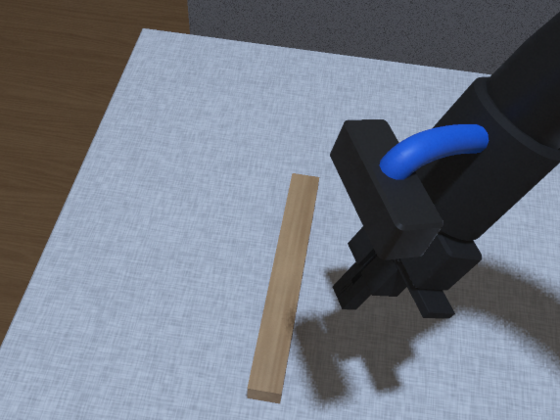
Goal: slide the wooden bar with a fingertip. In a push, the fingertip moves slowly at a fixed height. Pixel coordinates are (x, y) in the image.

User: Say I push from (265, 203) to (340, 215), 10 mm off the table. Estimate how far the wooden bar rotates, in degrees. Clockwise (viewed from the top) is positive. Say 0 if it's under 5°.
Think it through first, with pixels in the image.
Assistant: In the image, it goes mostly right.
The center of mass is at (286, 277).
The push's line passes above the center of mass.
Pushing right, above the center of mass, turns it clockwise.
Answer: 28
